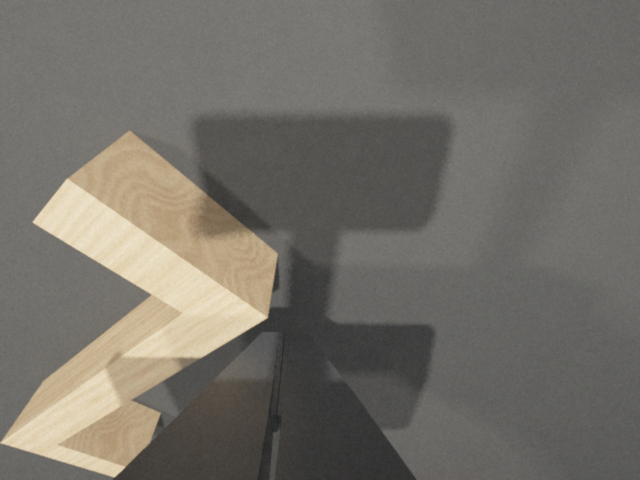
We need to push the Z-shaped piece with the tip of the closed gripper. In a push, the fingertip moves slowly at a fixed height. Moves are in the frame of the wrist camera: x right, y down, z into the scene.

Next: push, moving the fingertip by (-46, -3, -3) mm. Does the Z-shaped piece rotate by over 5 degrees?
Yes

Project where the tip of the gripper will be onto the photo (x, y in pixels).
(140, 330)

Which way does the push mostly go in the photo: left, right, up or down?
left

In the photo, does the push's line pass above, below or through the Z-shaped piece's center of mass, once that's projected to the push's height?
Above it

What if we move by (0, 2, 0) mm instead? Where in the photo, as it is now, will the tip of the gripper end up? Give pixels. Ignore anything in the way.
(285, 344)
